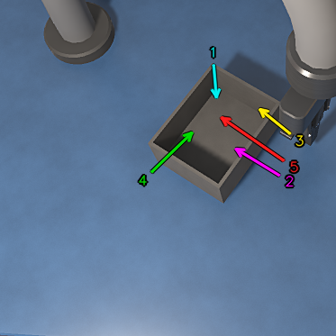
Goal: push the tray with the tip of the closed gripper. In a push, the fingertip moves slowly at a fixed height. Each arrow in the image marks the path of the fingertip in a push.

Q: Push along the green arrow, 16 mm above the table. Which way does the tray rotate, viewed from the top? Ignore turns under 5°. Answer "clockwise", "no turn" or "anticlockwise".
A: clockwise
